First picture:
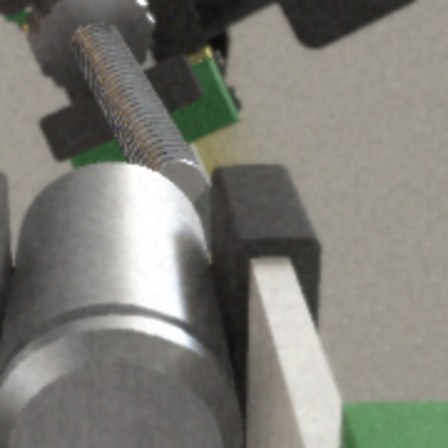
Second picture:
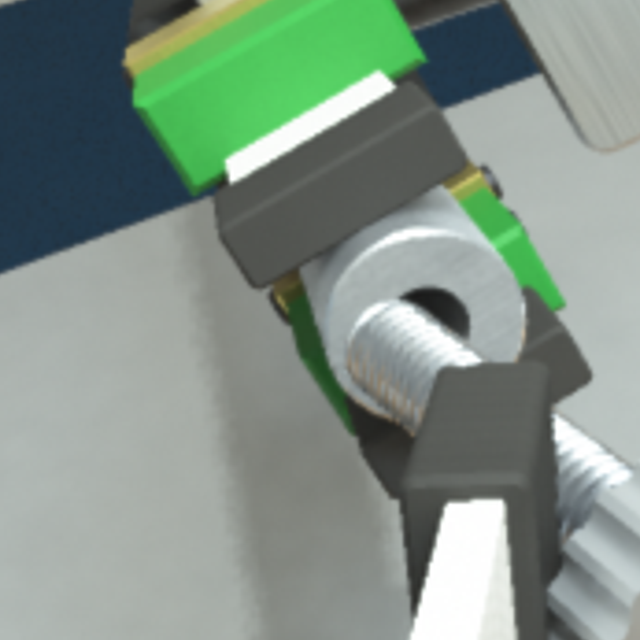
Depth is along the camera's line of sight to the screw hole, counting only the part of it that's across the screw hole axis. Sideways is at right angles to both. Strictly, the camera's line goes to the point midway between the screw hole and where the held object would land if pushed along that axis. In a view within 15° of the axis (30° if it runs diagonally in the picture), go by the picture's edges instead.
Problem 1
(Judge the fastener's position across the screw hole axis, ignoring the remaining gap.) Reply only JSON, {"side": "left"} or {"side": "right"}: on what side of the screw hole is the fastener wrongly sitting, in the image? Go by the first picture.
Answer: {"side": "right"}
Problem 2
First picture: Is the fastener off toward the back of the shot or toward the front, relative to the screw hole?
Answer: Toward the back
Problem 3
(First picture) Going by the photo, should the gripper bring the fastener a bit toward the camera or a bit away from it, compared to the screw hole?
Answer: A bit toward the camera, 3.6 mm.
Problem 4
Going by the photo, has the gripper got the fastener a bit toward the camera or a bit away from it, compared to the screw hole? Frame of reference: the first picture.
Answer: A bit away from the camera, 3.6 mm.
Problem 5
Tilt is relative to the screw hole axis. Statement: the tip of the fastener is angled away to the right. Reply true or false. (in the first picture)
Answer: true
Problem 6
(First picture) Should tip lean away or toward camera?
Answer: toward
